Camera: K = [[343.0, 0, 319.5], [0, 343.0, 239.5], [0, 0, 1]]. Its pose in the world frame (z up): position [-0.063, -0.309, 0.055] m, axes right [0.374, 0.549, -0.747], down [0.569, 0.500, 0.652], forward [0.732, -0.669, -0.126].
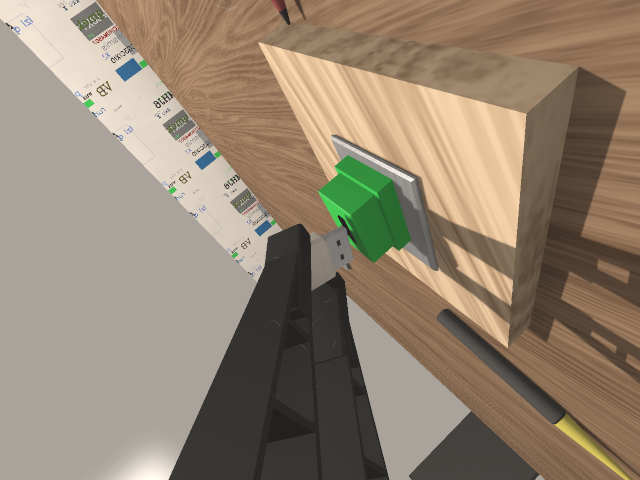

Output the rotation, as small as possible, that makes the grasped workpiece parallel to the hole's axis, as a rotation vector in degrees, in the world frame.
[-1, 16, 0]
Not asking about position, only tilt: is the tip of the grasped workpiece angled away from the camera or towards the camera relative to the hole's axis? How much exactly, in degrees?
12 deg away
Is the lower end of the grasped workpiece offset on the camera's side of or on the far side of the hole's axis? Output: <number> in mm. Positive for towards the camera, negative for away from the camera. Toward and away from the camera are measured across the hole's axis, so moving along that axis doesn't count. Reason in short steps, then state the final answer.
Tip at [346, 241], hole at [346, 228]
Gap along the axis ≈ 2.1 mm
Pushed straight in, it lands at [350, 238]
Its miss has a component of 2.9 px away from the camera
Scale that way ≈ 0.57 px/mm
Offset = 2.9 / 0.57 = 5.1 mm
Answer: -5.1
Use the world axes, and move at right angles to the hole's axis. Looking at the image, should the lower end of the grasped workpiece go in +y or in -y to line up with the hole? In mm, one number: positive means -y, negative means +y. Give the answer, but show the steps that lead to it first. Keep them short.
Move down in the image ≈ -3.4 mm, along [0.64, 0.77, 0.00]
Move away from the camera ≈ -5.0 mm, along [0.77, -0.64, 0.00]
y: -3.4 × 0.77 + -5.0 × -0.64 = 0.6 mm
Answer: -0.6
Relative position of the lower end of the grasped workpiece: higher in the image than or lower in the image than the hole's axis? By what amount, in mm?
3.4 mm lower
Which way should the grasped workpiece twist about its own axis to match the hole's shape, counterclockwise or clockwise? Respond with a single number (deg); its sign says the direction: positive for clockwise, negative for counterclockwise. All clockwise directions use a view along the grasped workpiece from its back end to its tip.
+9
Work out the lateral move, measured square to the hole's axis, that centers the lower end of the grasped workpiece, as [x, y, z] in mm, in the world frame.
[-6.0, 0.6, 0.0]
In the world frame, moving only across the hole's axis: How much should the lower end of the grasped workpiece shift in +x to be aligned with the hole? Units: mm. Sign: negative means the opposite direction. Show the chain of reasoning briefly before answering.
Move down in the image ≈ -3.4 mm, along [0.64, 0.77, 0.00]
Move away from the camera ≈ -5.0 mm, along [0.77, -0.64, 0.00]
x: -3.4 × 0.64 + -5.0 × 0.77 = -6.0 mm
Answer: -6.0
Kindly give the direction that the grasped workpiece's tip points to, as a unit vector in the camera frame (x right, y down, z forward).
[0.83, -0.46, 0.32]
